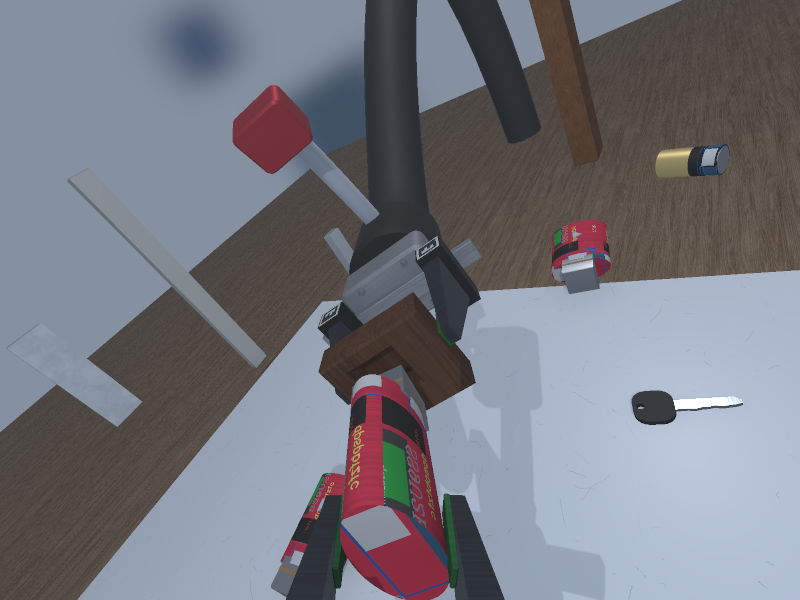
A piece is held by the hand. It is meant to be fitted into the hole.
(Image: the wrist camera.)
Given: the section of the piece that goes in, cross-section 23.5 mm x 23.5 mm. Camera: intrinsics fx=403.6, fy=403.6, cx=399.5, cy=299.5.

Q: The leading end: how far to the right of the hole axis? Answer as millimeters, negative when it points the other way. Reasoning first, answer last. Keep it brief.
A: Leading end at x=389, y=393, hole at x=385, y=378
Gap along the axis ≈ 14.0 mm
Pushed straight in, it lands at x=389, y=373
Its miss has a component of 3.5 px to the right
Scale that way ≈ 2.12 px/mm
Offset = 3.5 / 2.12 = 1.7 mm
=> 1.7
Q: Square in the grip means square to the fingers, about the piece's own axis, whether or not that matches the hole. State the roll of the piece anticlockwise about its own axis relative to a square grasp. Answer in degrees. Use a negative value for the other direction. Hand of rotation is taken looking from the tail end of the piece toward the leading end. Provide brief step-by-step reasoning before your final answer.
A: Across its leading end, its midline runs from x=366, y=403 to x=411, y=383
Square in the fingers, that would run from x=363, y=394 to x=414, y=393
So it's rolled about 27° anticlockwise
=> 27
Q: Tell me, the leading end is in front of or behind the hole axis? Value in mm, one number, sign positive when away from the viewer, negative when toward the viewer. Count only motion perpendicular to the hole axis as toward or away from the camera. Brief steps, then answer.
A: Leading end at x=389, y=393, hole at x=385, y=378
Gap along the axis ≈ 14.0 mm
Pushed straight in, it lands at x=389, y=373
Its miss has a component of 4.8 px toward the viewer
Scale that way ≈ 1.69 px/mm
Offset = 4.8 / 1.69 = 2.8 mm
=> -2.8
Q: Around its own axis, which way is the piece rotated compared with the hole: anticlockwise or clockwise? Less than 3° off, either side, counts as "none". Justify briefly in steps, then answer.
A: Across its leading end, its midline runs from x=366, y=403 to x=411, y=383
Matched to the hole, that would run from x=369, y=406 to x=409, y=380
So it's rolled about 11° clockwise
=> Clockwise
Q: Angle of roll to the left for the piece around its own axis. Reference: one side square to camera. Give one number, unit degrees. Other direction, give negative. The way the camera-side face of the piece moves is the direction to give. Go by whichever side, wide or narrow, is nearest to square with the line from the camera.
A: 24
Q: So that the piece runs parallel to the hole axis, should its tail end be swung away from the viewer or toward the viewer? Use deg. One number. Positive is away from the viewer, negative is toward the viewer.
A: 2
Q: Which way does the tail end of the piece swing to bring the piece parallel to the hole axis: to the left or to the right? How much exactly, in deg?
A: 3° left
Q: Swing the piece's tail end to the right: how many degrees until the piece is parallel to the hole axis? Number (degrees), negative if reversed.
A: -3
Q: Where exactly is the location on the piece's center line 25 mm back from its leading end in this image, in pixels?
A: x=391, y=435
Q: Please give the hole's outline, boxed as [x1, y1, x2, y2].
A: [348, 347, 423, 407]
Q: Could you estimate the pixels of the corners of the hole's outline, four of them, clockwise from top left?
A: x=348, y=374, x=390, y=347, x=423, y=382, x=381, y=407
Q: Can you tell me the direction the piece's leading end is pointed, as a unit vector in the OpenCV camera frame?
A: [-0.06, -0.43, 0.90]
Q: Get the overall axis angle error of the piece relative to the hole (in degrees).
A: 4
